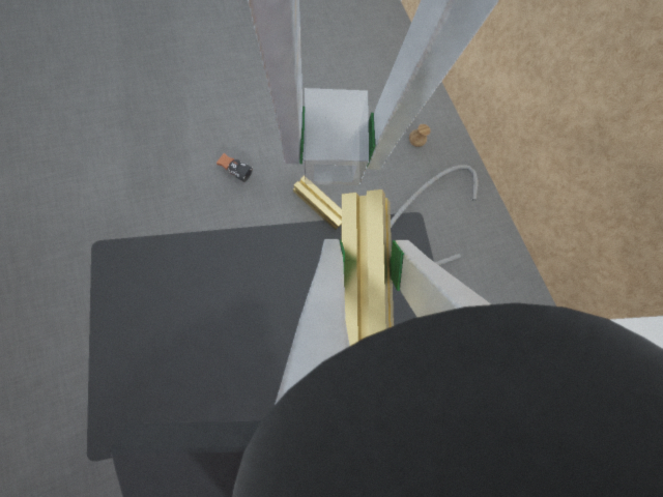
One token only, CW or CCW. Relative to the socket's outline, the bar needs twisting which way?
CW
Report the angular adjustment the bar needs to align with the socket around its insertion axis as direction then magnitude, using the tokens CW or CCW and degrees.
CW 24
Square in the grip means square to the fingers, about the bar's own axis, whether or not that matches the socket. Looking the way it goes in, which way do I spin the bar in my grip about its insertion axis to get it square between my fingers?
Clockwise
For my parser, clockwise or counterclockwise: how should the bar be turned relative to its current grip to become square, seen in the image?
clockwise
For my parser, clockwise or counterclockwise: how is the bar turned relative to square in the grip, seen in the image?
counterclockwise
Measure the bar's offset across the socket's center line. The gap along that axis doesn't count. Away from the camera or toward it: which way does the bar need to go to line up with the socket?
toward
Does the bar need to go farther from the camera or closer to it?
Closer to the camera, by 6.4 mm.
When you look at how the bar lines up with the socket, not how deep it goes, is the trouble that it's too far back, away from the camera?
Yes
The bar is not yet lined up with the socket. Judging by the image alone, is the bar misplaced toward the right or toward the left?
Toward the right
